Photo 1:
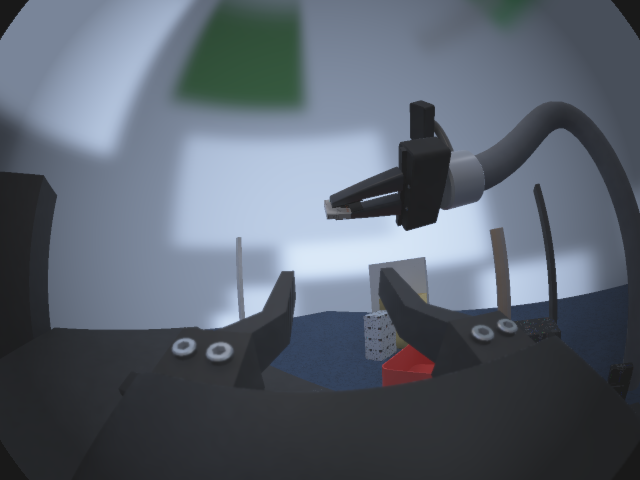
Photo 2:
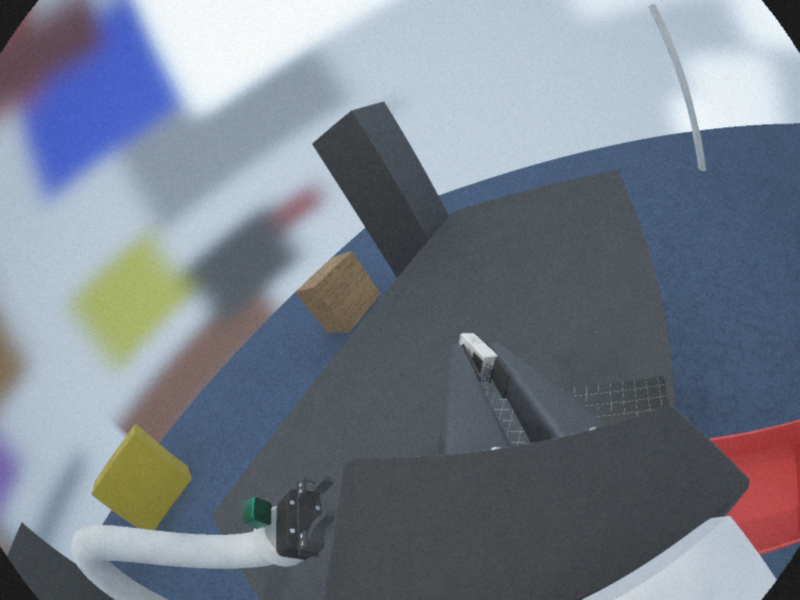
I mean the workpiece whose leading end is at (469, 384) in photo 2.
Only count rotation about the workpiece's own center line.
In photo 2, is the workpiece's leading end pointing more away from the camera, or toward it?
Away
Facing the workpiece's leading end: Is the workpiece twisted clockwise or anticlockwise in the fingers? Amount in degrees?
13.9° clockwise
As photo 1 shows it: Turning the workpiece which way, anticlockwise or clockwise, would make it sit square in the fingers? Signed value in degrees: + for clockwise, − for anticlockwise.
-13.9
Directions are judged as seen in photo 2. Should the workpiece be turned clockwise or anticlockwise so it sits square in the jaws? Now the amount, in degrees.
13.9° clockwise
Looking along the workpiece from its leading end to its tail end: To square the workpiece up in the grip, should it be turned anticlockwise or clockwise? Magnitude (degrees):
13.9° anticlockwise
